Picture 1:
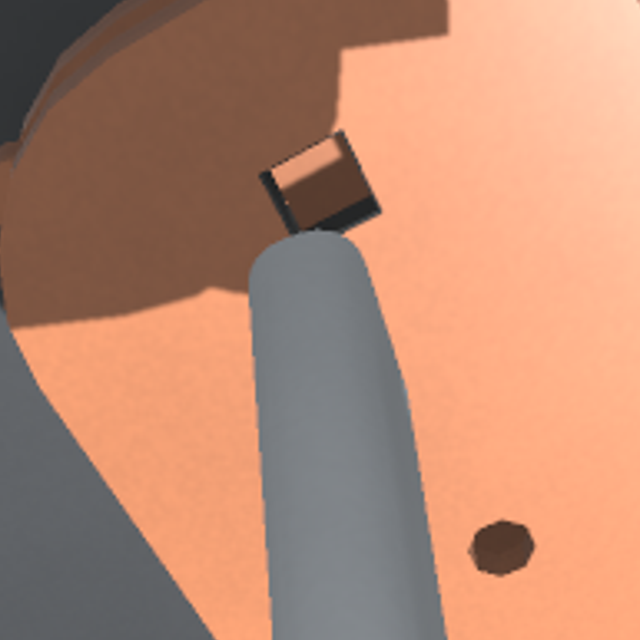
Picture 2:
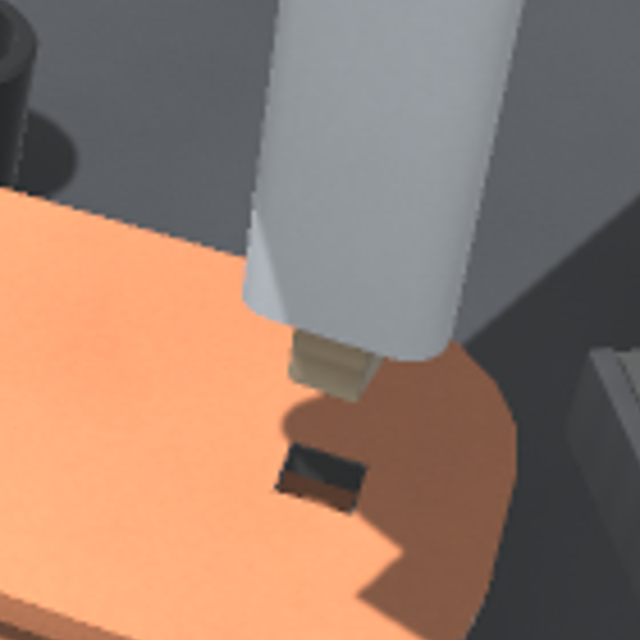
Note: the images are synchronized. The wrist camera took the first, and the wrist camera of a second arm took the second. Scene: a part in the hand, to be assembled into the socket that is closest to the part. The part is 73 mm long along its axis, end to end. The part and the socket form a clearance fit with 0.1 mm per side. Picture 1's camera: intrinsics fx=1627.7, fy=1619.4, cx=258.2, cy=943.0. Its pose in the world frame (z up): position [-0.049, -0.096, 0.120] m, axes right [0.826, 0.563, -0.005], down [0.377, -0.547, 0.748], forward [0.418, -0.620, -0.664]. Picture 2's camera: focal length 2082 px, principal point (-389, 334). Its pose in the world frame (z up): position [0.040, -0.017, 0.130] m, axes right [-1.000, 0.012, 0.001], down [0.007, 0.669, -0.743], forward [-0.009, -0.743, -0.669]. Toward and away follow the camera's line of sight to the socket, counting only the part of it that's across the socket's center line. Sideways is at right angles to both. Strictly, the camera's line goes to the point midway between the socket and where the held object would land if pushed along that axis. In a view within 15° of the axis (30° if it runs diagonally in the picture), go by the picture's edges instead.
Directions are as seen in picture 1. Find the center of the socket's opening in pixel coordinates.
(321, 193)
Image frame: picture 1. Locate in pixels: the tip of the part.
(324, 288)
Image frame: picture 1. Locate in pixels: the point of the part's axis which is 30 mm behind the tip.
(362, 608)
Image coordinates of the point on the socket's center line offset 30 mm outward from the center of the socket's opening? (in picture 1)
(332, 433)
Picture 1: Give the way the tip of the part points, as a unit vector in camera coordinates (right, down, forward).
[-0.04, -0.80, 0.59]
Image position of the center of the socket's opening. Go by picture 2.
(321, 477)
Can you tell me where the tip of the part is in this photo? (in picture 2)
(334, 375)
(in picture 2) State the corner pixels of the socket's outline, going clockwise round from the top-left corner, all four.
(293, 443), (365, 466), (350, 513), (276, 489)
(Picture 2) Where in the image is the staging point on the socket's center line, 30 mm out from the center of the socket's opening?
(417, 182)
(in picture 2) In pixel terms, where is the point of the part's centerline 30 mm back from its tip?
(391, 43)
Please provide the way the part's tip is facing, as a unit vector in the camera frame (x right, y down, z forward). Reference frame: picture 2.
[0.09, 0.77, 0.63]
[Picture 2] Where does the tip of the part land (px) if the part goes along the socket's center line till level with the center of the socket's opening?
(305, 466)
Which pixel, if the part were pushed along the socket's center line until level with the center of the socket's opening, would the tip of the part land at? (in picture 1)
(321, 217)
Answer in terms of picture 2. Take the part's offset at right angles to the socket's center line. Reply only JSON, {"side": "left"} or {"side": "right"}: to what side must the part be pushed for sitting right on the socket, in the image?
{"side": "right"}
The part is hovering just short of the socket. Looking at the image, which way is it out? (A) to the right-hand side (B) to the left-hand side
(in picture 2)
B
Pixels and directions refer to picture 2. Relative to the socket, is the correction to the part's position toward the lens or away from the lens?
Toward the lens
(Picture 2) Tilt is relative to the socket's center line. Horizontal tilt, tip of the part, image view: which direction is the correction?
Left
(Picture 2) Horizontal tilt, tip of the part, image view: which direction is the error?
Right
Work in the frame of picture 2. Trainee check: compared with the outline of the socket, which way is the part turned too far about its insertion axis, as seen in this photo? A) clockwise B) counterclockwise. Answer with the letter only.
A
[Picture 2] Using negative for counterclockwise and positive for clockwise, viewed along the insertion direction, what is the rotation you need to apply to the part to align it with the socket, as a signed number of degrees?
-9°
